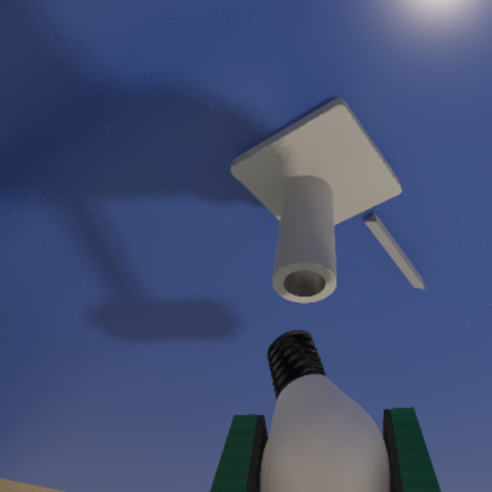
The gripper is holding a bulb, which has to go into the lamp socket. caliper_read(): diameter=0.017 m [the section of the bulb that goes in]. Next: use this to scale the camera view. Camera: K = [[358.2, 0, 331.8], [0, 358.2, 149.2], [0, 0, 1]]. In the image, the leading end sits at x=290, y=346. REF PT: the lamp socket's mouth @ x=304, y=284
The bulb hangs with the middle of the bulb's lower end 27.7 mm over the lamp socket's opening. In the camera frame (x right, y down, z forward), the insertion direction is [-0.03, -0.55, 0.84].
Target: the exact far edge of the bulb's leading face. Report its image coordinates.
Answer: x=290, y=361

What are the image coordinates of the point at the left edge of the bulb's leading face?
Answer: x=268, y=352

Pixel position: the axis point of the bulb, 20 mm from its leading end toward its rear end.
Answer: x=306, y=403

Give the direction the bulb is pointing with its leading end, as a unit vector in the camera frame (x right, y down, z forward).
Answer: [-0.35, -0.39, 0.85]

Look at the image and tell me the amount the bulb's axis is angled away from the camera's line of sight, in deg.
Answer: 54

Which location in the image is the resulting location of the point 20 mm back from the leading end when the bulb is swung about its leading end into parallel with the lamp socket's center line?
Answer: x=285, y=413

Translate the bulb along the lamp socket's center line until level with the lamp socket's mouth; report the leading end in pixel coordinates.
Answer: x=294, y=279

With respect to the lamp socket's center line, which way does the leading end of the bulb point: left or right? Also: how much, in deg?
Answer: 18° left

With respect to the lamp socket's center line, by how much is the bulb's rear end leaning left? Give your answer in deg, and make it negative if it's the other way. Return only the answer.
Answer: -18

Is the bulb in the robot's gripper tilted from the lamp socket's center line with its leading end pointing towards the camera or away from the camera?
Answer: Away

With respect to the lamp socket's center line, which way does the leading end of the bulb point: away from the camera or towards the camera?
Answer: Away

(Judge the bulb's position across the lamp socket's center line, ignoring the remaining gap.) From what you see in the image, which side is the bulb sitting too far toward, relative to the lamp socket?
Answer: The left

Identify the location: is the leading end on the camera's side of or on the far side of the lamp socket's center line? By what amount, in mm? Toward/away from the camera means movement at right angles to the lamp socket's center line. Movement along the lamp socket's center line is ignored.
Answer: 3.0 mm to the camera's side

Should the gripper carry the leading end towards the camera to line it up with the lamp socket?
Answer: No

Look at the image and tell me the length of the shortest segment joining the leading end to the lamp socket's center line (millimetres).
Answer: 5.0
